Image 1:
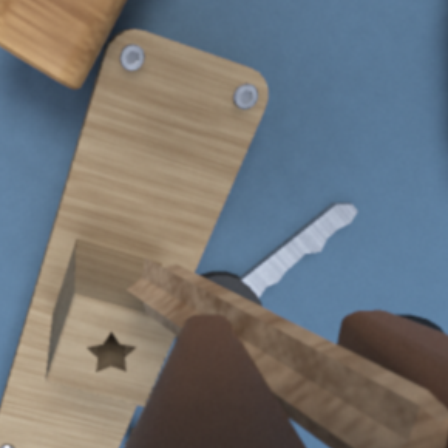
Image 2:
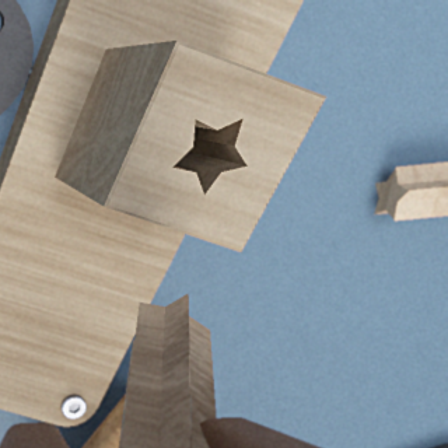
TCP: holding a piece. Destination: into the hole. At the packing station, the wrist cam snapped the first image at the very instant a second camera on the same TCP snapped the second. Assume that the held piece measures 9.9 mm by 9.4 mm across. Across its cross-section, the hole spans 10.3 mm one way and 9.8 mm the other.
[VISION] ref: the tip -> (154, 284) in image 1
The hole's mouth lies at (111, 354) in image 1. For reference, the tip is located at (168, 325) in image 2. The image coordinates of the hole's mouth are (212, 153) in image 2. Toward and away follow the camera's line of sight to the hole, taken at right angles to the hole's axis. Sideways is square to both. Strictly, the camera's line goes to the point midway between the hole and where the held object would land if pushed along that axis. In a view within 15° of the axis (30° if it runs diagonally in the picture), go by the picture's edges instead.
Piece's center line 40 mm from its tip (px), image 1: (327, 391)
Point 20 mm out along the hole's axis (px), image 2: (292, 172)
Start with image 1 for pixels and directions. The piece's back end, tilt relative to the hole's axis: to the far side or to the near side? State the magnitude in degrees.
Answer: Near side, 3.3°
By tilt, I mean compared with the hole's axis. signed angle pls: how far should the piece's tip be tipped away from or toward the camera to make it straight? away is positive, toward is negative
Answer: -3.3°
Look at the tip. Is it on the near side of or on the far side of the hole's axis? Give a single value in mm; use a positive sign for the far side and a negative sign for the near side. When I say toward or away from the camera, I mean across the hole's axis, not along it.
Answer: -19.3
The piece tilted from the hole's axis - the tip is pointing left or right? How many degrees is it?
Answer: Left, 21.2°
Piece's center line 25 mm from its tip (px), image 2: (164, 424)
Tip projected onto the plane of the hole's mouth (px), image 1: (147, 259)
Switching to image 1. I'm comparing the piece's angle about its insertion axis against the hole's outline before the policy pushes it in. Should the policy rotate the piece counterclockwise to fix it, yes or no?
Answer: No.
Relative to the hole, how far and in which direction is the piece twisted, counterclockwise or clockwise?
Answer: It's twisted 18.8° counterclockwise.
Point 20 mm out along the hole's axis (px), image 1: (116, 415)
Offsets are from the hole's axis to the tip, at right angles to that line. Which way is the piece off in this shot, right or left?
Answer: It's off to the right.
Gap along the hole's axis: 11.3 mm
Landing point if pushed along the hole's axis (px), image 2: (140, 300)
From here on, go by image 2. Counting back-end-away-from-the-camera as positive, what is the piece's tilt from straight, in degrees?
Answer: -15.8 degrees
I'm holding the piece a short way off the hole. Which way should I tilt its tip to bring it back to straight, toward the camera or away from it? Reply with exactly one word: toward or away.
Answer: toward
